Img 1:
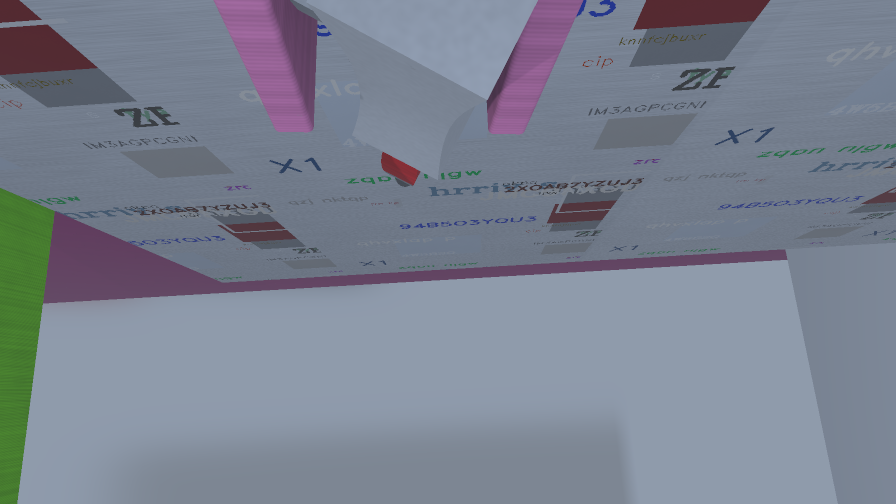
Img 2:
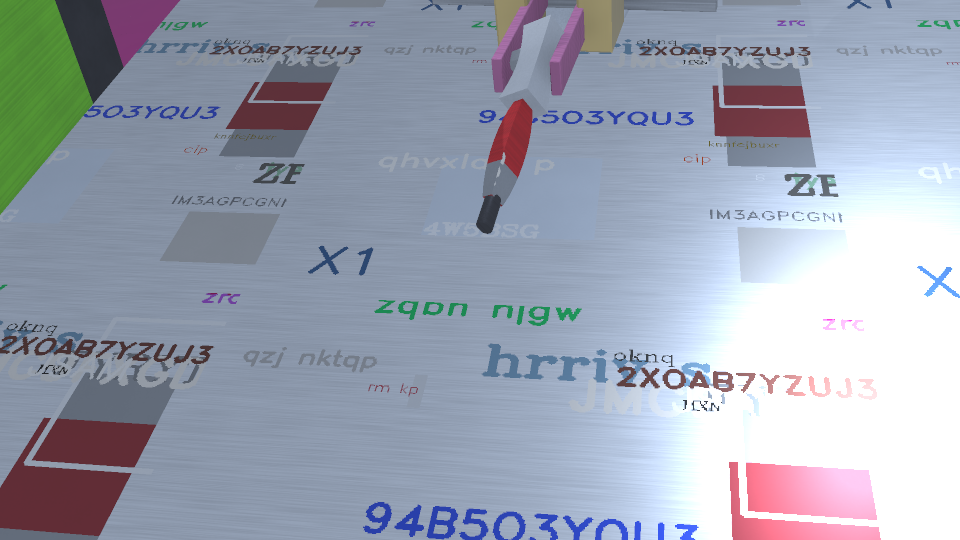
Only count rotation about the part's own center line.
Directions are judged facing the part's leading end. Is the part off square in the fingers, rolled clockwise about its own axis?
no
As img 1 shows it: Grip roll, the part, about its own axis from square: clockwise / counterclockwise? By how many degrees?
27° clockwise
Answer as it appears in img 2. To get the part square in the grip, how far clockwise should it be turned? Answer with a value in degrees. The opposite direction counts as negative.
27
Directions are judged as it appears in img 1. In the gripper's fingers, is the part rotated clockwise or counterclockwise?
clockwise
